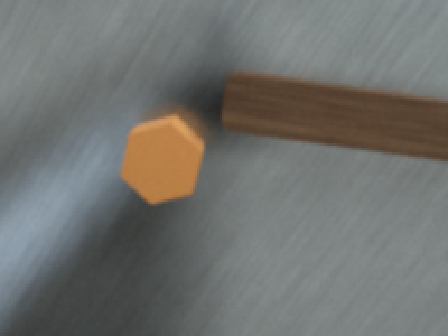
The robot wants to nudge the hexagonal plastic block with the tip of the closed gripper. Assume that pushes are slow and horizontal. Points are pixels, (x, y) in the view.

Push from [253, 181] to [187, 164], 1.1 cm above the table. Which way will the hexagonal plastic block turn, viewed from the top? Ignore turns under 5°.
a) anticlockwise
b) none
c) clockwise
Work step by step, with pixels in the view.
In the view, it goes mostly left.
The center of mass is at [163, 158].
The push's line passes through the center of mass.
Pushing left, through the center of mass, slides it with almost no turn.
Answer: b
